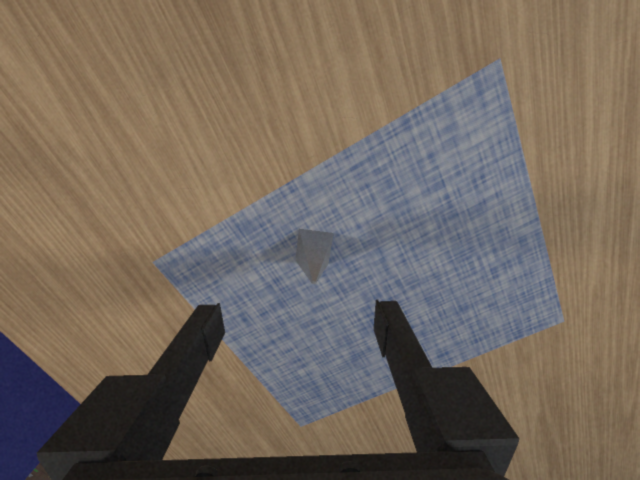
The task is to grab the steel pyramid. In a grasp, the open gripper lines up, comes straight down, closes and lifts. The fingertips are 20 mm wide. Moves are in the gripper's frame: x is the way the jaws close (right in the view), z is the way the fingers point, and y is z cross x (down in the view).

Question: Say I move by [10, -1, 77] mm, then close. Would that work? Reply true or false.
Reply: true

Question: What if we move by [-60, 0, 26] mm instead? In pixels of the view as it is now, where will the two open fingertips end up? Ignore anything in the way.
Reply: [142, 293] and [272, 290]

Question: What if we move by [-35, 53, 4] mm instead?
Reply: [181, 384] and [311, 381]

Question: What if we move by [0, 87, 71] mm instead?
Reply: [263, 345] and [350, 343]

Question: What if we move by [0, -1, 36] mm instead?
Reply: [240, 281] and [362, 279]
